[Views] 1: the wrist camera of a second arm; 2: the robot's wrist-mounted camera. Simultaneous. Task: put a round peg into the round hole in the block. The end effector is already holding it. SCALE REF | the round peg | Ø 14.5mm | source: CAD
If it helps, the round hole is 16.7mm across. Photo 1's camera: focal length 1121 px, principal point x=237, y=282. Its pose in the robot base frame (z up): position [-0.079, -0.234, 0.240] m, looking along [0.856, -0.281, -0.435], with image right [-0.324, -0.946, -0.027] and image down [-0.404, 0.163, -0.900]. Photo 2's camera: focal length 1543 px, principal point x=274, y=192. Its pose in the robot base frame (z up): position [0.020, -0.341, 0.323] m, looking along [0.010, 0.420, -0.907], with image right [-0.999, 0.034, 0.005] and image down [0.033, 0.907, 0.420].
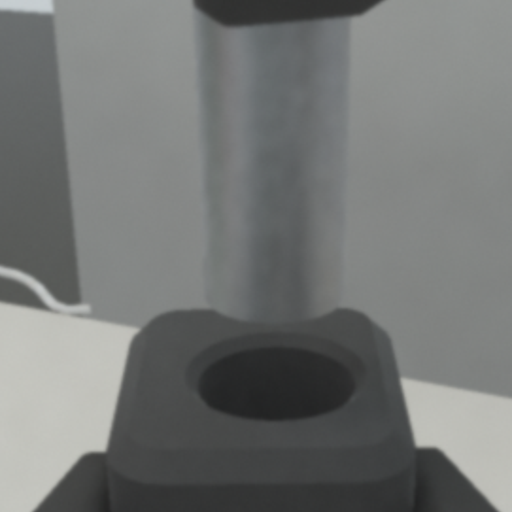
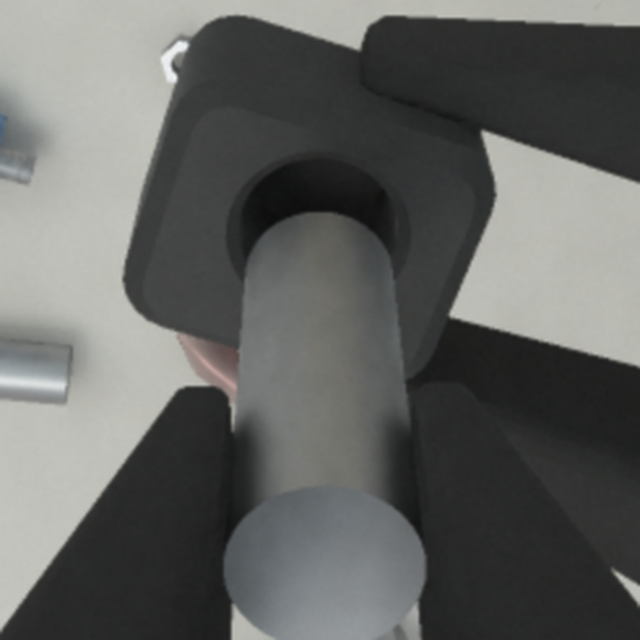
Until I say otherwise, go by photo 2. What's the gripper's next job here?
It's lined up and straight, so guide it straight in.
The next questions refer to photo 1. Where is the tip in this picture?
x=275, y=292
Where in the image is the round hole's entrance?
x=275, y=373
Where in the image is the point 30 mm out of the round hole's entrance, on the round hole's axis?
x=272, y=94
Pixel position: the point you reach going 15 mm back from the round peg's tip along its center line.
x=273, y=151
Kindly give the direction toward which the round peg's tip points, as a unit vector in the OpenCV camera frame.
[0.02, 0.91, 0.41]
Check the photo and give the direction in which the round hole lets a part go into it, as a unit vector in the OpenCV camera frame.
[0.02, 0.91, 0.41]
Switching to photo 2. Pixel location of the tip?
x=319, y=278
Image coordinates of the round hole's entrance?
x=318, y=236
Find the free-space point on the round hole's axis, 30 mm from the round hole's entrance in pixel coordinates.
x=321, y=388
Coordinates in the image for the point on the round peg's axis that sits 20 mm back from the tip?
x=321, y=385
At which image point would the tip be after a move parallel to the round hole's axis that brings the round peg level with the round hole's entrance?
x=318, y=236
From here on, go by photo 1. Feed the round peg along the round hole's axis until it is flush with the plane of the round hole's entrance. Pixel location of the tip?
x=275, y=373
